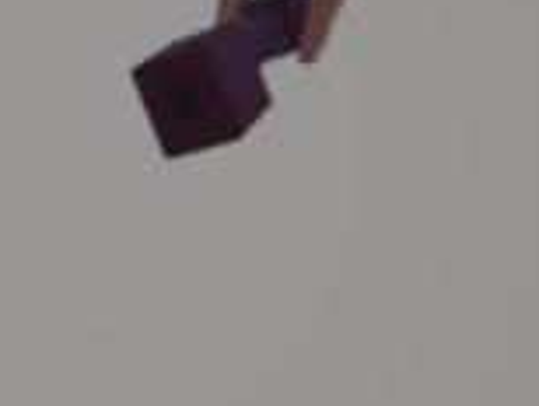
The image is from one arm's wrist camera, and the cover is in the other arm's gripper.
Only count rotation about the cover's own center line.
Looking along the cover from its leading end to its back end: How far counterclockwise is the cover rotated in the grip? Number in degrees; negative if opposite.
29
